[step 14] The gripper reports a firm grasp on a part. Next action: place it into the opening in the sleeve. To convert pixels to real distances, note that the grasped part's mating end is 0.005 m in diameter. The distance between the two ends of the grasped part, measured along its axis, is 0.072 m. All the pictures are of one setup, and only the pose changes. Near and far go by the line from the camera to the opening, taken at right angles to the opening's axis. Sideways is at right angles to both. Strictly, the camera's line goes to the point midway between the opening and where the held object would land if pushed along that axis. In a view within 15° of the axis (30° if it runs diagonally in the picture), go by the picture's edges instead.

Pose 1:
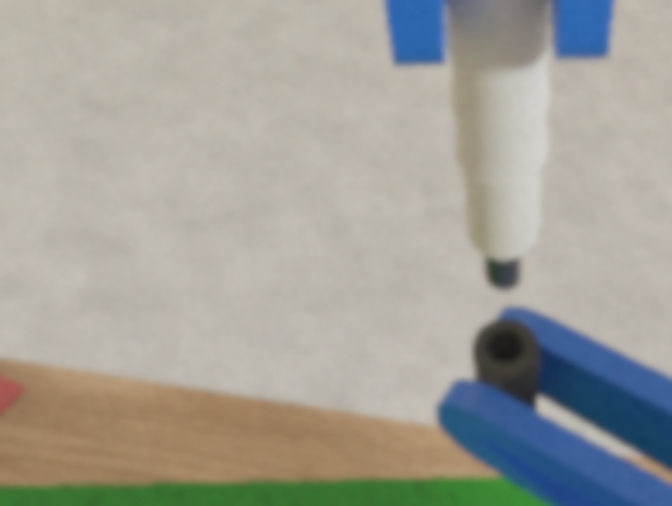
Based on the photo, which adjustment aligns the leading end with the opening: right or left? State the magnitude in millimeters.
0.0 mm
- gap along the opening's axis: 20.1 mm

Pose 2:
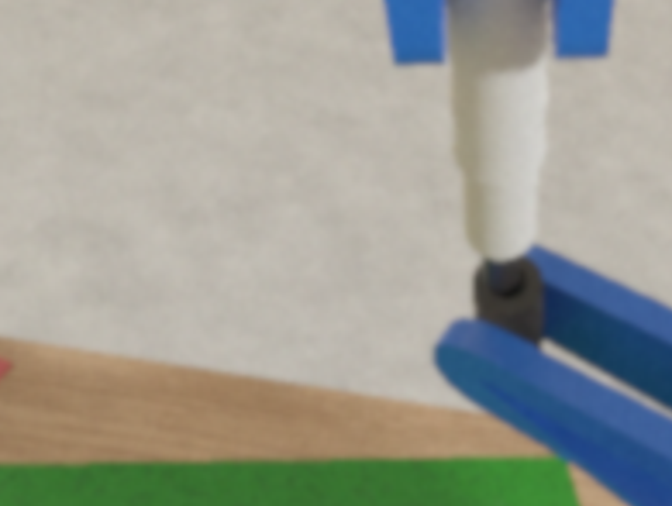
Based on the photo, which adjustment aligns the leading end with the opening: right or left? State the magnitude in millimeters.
right, 0.9 mm
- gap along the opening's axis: 2.4 mm

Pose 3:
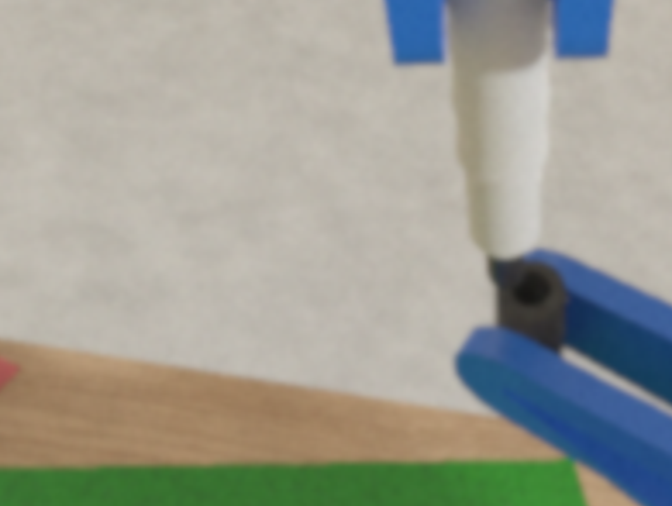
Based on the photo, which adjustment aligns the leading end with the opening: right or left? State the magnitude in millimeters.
right, 3.3 mm
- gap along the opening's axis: 2.3 mm

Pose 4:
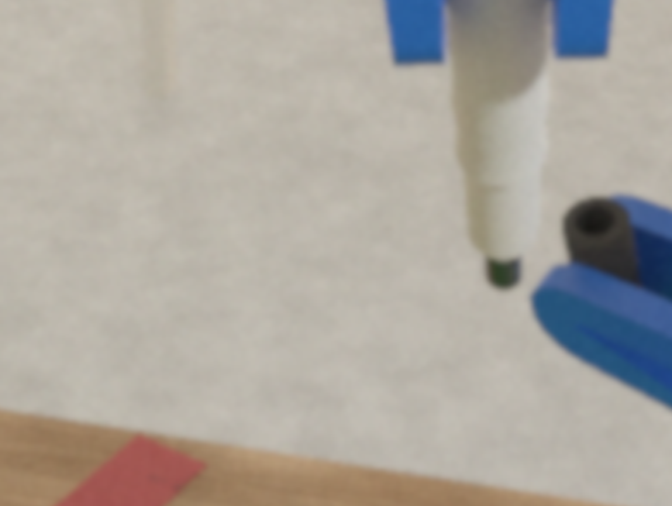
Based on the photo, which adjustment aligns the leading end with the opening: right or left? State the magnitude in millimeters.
right, 13.6 mm
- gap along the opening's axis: 2.7 mm

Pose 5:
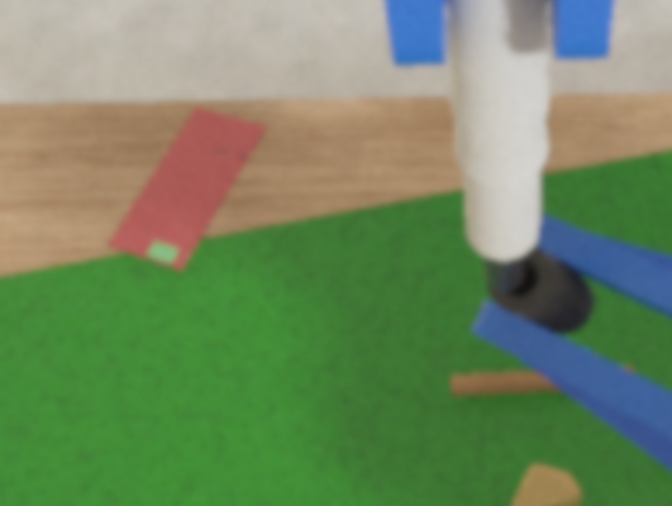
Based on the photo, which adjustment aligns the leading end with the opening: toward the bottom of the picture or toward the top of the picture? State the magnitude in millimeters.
up, 0.8 mm
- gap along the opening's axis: 2.8 mm

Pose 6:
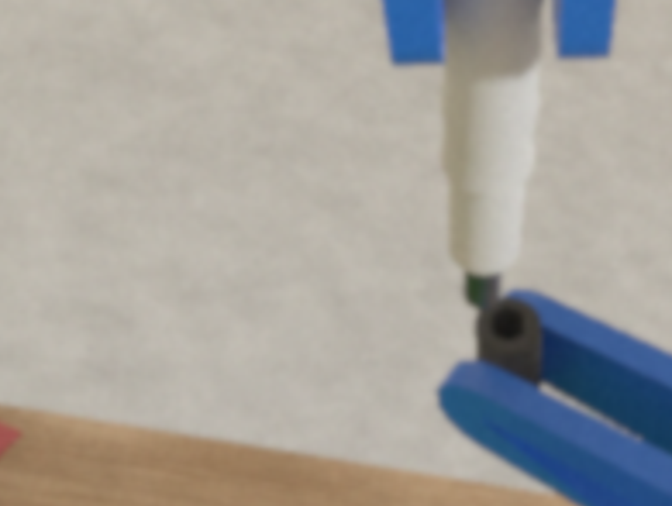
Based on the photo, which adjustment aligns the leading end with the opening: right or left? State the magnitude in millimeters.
right, 3.4 mm
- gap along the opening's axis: 15.7 mm

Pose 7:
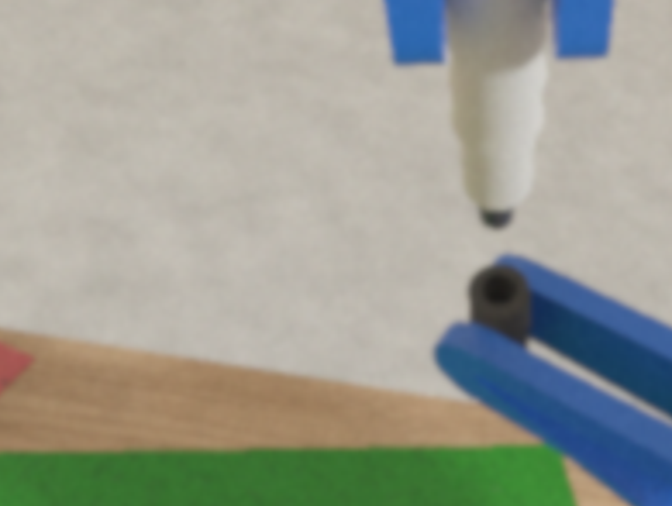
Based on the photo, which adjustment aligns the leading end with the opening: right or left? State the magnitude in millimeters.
0.0 mm
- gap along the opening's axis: 27.2 mm

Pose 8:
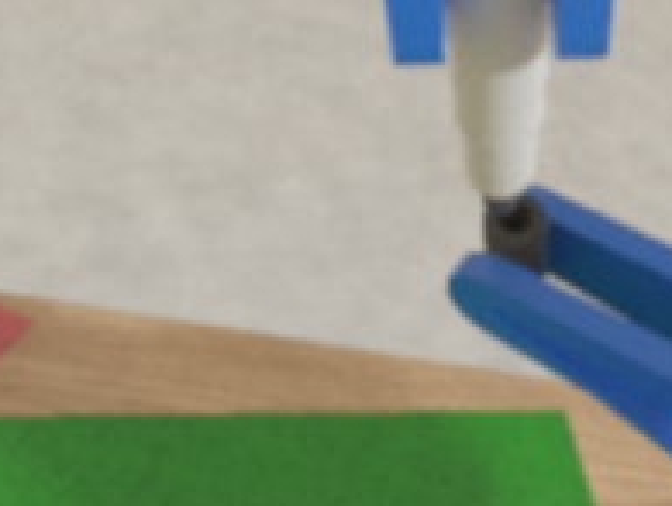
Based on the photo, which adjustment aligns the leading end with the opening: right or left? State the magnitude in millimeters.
right, 2.1 mm
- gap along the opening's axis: 15.3 mm
